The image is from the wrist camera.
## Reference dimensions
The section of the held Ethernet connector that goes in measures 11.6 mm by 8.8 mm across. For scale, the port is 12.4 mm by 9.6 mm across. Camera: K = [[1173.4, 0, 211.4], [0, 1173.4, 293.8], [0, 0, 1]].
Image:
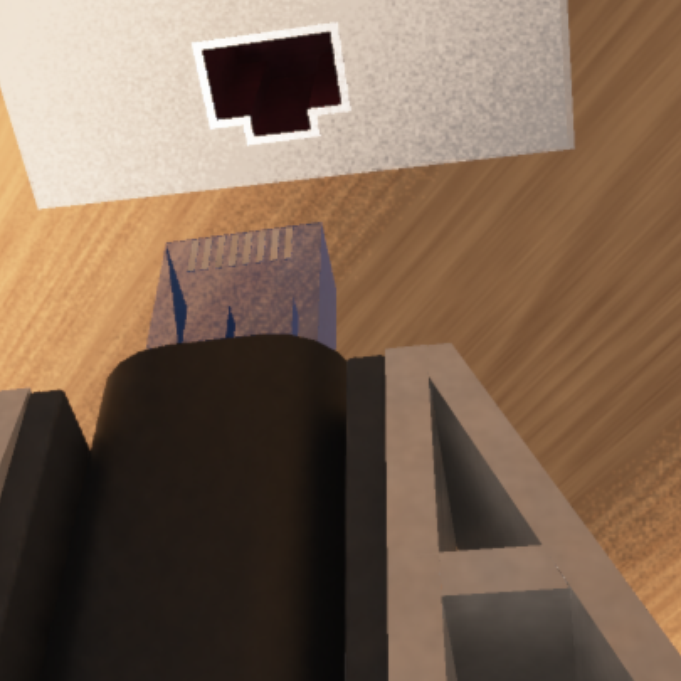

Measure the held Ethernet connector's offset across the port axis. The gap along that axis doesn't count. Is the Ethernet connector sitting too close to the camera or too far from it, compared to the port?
Too far
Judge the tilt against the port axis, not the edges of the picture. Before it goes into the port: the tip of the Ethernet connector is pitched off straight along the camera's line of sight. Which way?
Toward the lens
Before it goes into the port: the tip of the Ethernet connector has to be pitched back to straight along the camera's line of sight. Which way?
Away from the lens
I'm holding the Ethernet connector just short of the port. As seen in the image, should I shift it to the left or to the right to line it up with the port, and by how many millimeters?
To the left, 2.7 mm
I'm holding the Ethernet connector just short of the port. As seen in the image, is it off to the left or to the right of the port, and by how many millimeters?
To the right, 2.7 mm
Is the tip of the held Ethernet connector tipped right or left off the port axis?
left
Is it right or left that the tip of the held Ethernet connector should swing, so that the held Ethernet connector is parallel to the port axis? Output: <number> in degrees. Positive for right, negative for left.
+6
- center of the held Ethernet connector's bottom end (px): (252, 264)
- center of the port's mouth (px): (271, 77)
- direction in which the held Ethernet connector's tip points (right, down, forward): [0.09, -0.65, 0.75]
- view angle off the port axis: 23°
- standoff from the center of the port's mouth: 29.8 mm
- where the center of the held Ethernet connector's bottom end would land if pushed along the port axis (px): (292, 106)
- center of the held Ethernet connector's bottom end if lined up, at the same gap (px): (225, 228)
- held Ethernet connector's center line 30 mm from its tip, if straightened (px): (179, 550)
